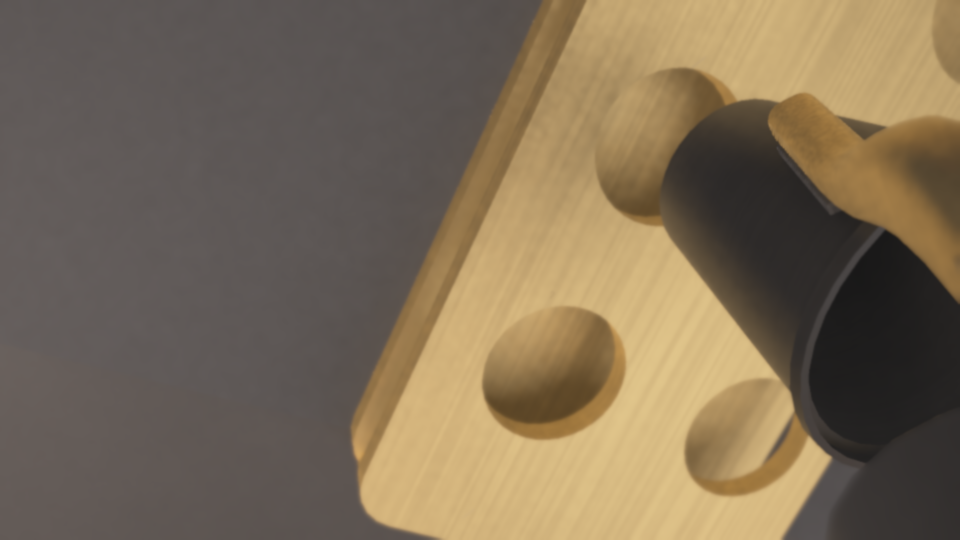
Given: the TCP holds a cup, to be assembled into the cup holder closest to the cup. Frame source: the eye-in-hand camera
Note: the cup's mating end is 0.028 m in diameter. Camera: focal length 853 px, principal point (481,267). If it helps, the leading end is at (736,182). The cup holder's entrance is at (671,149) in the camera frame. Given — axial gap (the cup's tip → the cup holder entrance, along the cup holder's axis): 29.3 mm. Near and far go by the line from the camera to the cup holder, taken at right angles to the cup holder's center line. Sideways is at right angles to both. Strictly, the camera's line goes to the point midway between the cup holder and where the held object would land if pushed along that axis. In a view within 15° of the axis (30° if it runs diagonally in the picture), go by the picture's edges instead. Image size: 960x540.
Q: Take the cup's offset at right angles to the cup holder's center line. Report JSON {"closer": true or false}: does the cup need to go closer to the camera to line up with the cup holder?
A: {"closer": false}
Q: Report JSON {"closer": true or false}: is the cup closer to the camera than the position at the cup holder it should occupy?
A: {"closer": true}
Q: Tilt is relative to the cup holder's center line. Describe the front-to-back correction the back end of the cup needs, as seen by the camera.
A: Leaning toward the camera
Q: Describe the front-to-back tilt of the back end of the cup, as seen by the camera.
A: Leaning away from the camera
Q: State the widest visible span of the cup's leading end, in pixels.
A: 177 px
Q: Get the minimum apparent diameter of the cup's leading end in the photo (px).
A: 130 px
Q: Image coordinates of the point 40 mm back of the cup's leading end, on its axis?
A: (920,300)
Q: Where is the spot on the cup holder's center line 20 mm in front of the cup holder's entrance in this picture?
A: (720,175)
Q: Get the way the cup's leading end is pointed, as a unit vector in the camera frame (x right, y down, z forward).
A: [-0.32, -0.45, 0.84]
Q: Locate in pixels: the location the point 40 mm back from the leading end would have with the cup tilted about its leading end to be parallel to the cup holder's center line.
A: (899,270)
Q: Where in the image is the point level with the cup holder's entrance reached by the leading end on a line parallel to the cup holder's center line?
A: (662,142)
